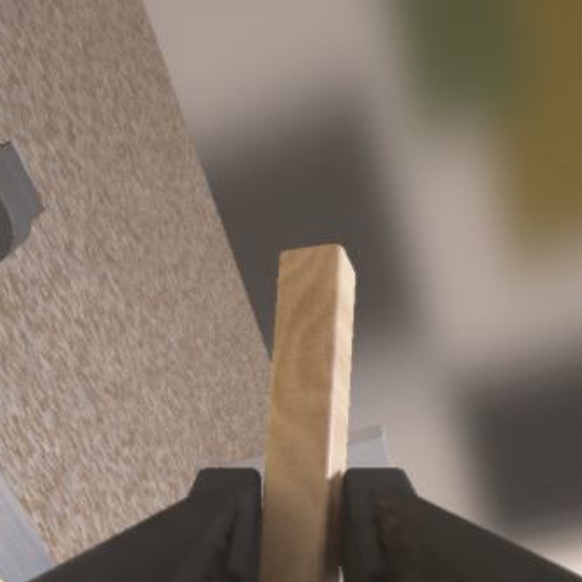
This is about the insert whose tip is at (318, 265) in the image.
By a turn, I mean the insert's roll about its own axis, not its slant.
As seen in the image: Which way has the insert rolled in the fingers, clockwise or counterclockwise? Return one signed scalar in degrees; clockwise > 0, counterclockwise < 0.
-19
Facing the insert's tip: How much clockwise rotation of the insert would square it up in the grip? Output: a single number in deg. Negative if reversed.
-19
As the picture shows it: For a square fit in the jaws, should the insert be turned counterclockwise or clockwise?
clockwise
